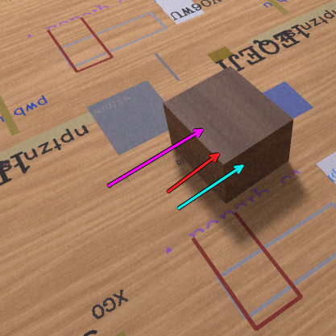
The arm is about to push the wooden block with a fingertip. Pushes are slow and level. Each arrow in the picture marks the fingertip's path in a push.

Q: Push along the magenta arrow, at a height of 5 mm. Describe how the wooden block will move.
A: It slides, and turns clockwise by about 40° (seen from above).
